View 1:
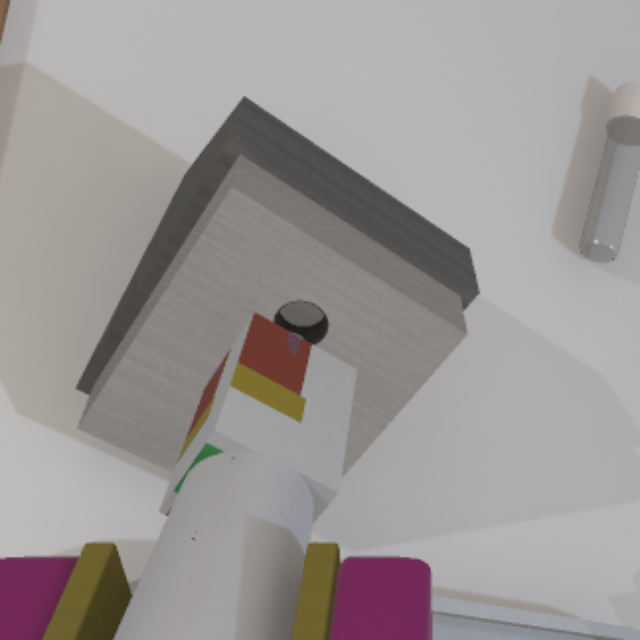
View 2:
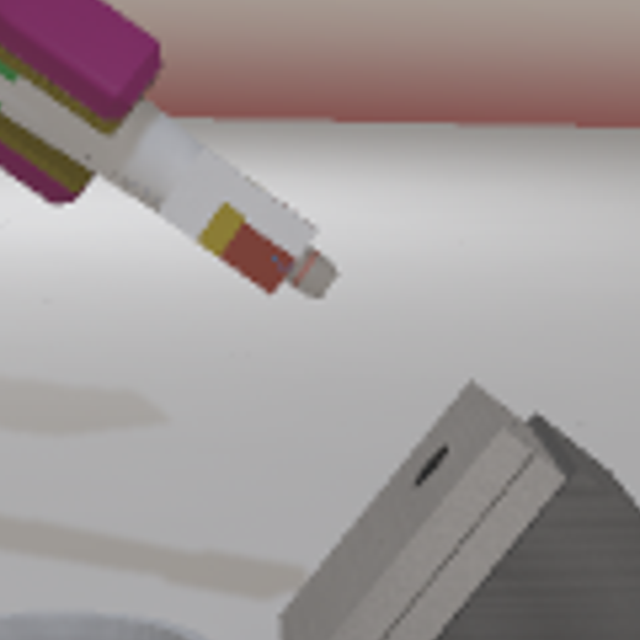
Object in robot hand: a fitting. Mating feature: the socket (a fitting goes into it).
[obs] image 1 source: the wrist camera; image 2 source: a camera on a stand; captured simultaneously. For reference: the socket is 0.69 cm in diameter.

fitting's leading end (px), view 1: [288, 348]
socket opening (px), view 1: [301, 324]
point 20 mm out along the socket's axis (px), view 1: [294, 410]
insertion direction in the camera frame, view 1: [-0.09, -0.63, 0.78]
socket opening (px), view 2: [431, 466]
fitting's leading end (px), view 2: [329, 286]
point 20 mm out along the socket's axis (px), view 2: [318, 378]
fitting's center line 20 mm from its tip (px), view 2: [210, 200]
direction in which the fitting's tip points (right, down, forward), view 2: [0.80, 0.57, 0.19]
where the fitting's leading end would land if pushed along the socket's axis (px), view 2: [472, 399]
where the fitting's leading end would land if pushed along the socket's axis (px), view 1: [299, 240]
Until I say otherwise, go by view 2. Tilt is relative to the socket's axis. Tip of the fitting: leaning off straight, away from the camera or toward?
Toward
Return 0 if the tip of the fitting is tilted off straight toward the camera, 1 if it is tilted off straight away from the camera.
0
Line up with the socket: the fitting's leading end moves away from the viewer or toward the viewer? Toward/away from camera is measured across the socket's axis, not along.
toward
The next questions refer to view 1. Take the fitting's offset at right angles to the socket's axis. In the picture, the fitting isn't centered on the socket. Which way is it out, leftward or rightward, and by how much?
Leftward, 1 mm
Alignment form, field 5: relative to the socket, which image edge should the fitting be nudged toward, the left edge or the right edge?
Right edge
